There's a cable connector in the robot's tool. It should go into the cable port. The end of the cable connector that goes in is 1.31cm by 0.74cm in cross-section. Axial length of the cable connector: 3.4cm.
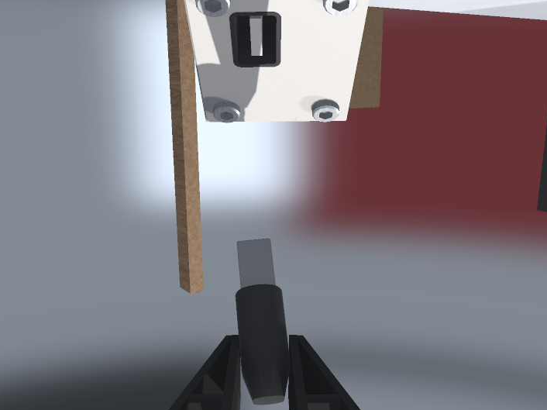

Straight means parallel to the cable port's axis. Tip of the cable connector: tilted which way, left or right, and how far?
6° to the left
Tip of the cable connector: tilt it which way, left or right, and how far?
6° to the right
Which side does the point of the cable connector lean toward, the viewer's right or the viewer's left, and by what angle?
The viewer's left, 6°
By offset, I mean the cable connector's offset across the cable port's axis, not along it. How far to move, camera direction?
31.7 mm toward the camera.
